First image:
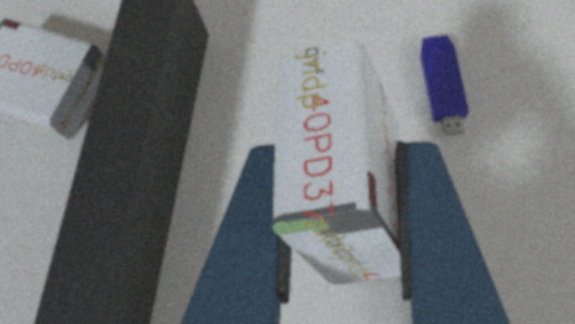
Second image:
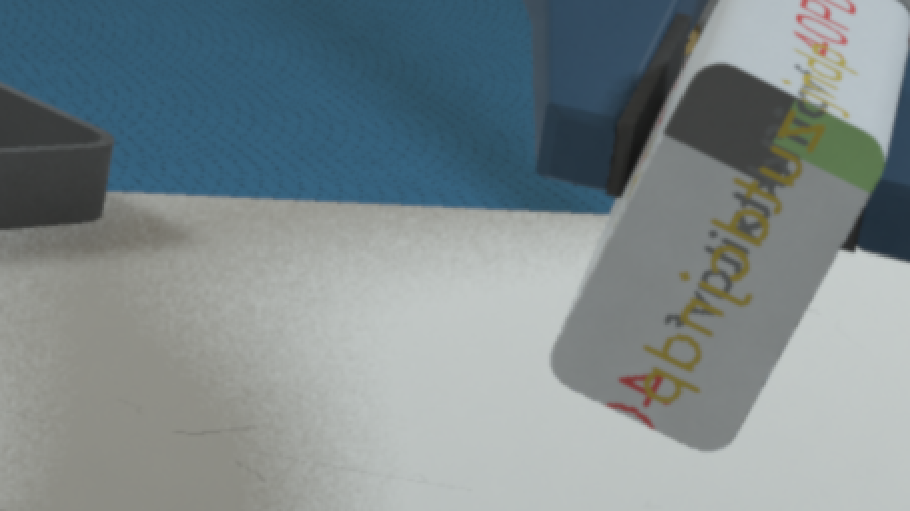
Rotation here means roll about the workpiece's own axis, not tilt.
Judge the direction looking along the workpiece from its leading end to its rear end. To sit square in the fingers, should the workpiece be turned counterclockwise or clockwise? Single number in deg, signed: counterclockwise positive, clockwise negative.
15.4

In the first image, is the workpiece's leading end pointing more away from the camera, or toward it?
Away

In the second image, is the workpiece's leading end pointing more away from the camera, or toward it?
Toward
